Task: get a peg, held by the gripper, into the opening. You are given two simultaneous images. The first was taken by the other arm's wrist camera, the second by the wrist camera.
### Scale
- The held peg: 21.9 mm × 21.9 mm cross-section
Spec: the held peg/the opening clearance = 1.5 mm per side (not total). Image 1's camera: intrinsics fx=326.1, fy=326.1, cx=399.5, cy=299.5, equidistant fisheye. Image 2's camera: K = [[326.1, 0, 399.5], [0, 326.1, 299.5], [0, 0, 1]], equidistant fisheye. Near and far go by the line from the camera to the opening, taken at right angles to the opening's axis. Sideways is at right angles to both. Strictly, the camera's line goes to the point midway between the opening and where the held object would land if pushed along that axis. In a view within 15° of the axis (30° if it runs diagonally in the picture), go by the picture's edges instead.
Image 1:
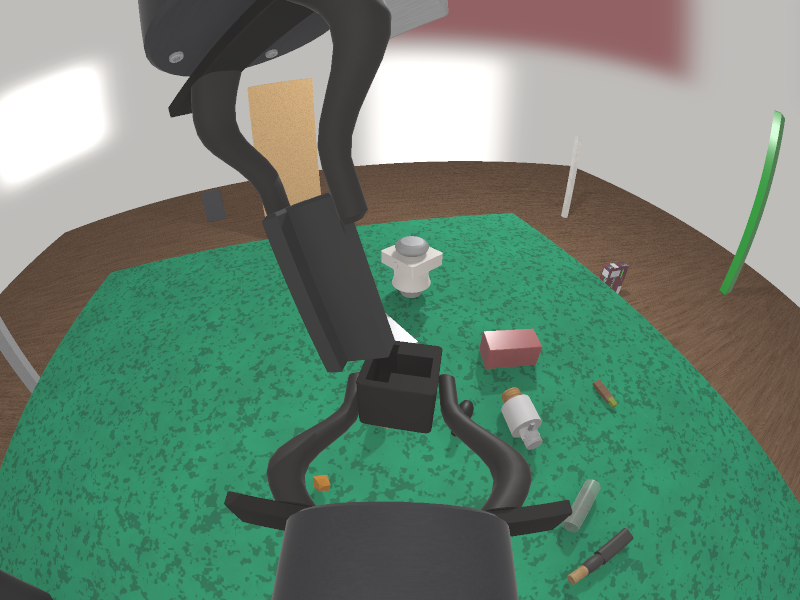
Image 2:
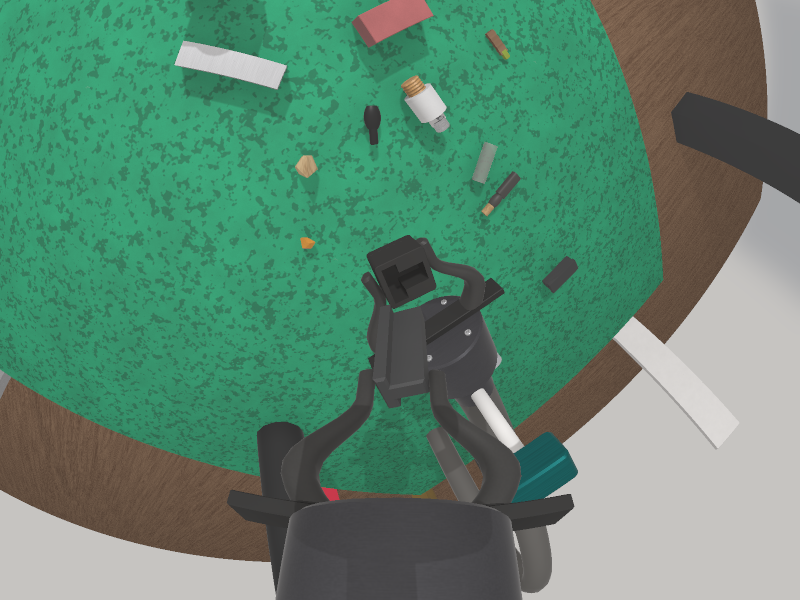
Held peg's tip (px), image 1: [365, 354]
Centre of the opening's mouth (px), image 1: [402, 363]
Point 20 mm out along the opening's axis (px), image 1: [403, 323]
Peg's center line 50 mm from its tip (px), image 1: [314, 223]
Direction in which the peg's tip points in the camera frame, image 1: [0.28, 0.88, 0.39]
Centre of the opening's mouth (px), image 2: [407, 278]
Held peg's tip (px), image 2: [404, 315]
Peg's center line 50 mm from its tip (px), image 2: [403, 379]
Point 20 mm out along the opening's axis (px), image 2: [418, 294]
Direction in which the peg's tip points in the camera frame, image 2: [0.01, -0.56, 0.83]
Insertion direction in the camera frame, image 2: [-0.30, -0.47, 0.83]
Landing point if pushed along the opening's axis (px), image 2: [397, 304]
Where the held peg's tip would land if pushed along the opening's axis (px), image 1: [366, 381]
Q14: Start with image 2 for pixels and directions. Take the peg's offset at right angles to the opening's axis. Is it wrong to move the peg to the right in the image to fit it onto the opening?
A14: No
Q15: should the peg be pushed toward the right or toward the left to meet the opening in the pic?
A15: toward the right
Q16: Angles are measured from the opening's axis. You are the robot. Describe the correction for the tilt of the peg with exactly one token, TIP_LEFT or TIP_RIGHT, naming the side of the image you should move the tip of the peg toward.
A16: TIP_LEFT
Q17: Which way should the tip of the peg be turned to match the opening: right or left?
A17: Left
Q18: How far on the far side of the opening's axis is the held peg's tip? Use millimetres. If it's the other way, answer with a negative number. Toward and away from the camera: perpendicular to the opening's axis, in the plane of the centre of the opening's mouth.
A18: 11.3
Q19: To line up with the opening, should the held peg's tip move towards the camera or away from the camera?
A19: Towards
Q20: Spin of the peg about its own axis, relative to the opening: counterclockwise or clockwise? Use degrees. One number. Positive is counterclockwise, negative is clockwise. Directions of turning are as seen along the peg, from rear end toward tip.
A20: -2
